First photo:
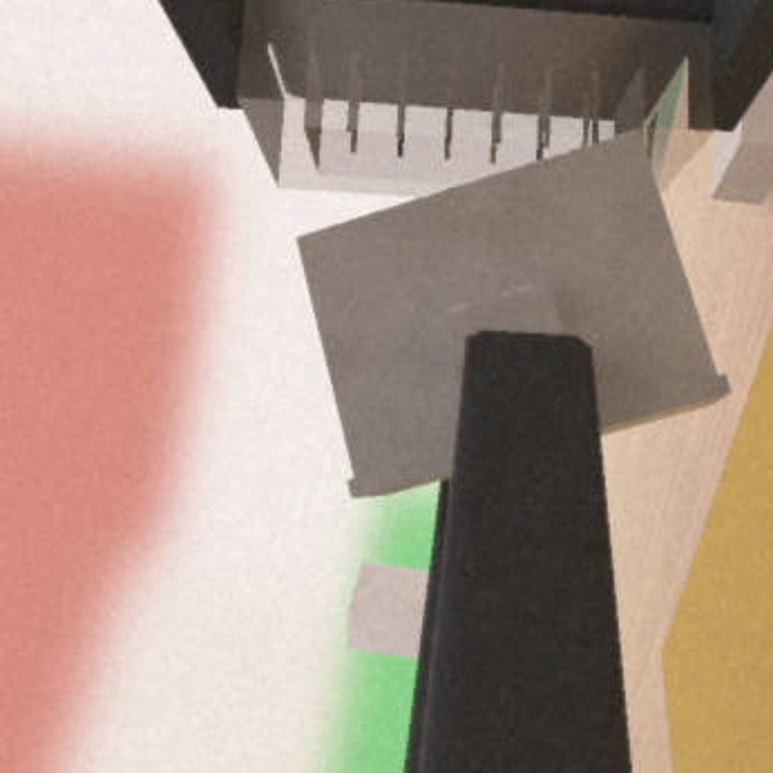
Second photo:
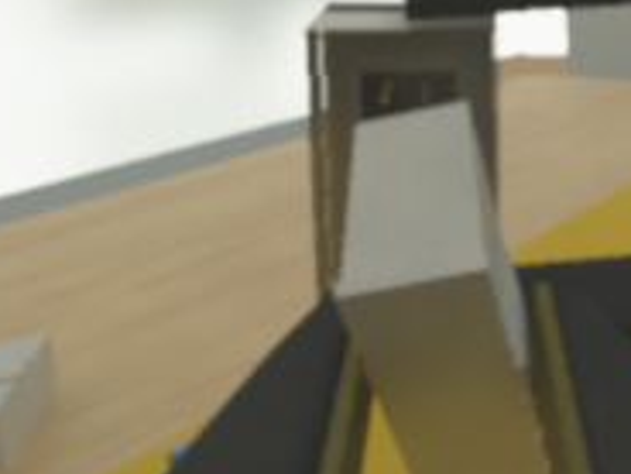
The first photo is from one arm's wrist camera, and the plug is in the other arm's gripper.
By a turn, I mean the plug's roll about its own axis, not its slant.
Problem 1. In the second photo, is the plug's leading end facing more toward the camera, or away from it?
Away

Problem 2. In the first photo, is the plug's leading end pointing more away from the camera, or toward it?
Away

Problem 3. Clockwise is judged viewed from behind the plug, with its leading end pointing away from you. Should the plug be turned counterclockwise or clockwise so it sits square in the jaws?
Clockwise
